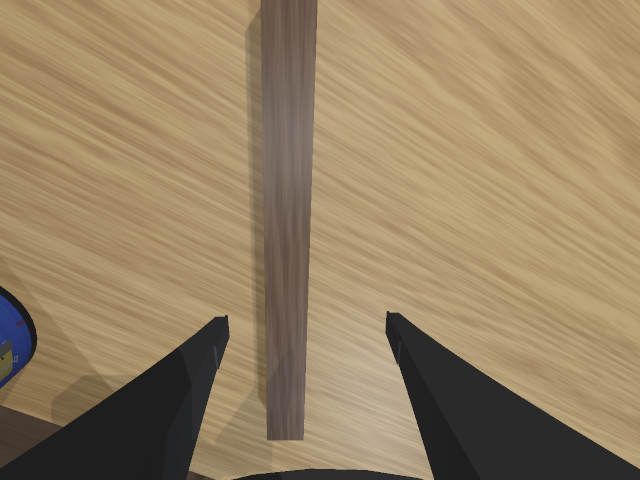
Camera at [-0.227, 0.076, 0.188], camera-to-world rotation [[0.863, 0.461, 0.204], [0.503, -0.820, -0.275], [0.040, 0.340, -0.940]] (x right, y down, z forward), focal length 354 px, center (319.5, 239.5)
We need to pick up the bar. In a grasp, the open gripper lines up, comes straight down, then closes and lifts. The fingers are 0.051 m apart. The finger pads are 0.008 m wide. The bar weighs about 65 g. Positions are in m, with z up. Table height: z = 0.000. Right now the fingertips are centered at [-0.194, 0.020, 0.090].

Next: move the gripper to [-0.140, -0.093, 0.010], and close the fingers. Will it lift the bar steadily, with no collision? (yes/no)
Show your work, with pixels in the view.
Open fingertips: [254, 421] and [332, 418]
Their height above the table: 0.010 m
Way in: clear.
The fingers overlap it by 0.009 m from their tips.
Width at the pads: 0.022 m
Once gripped, the pads press on it head-on.
Weight: about 65 g
Center of mass: [287, 257], 0.115 m horizontally from the middle of where it's gripped
The pads can hold that.
Answer: yes
